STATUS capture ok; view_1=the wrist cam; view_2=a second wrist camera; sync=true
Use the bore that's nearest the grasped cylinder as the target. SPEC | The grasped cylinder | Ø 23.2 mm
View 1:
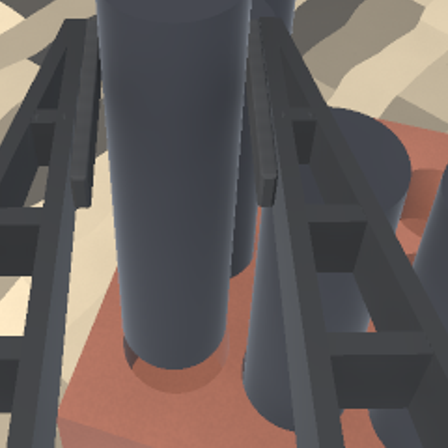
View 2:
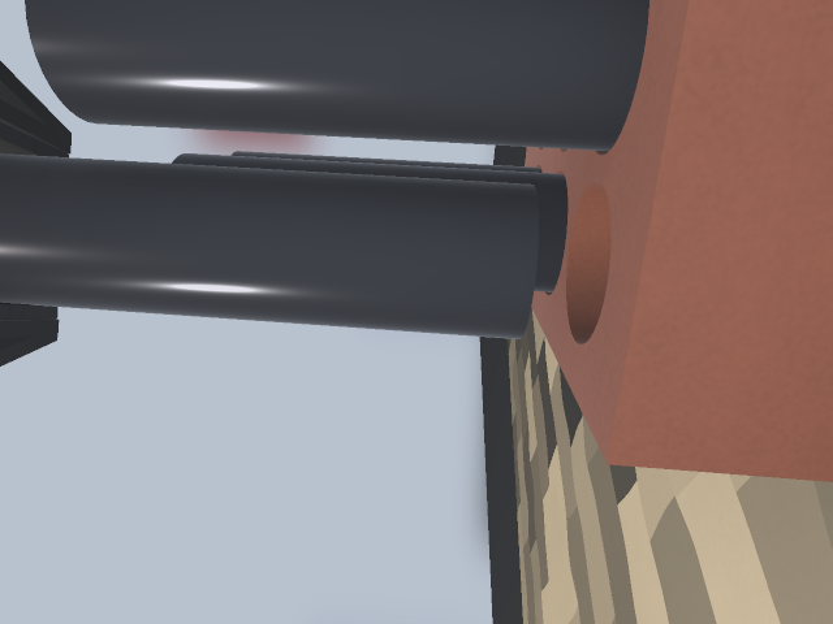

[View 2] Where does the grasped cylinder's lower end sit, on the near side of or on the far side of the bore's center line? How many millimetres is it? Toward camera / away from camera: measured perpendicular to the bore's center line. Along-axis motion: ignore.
0 mm

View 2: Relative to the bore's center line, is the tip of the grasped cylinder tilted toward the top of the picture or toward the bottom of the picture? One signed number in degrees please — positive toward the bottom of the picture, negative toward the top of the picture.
0
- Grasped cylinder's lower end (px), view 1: [174, 318]
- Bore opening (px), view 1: [176, 339]
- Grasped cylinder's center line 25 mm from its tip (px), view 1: [174, 253]
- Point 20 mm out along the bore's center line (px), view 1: [176, 292]
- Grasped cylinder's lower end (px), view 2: [524, 262]
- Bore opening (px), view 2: [585, 263]
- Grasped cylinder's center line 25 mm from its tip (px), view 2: [359, 252]
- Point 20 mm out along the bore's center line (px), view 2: [452, 254]
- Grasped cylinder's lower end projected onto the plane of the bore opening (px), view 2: [585, 266]
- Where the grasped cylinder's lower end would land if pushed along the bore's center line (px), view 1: [174, 338]
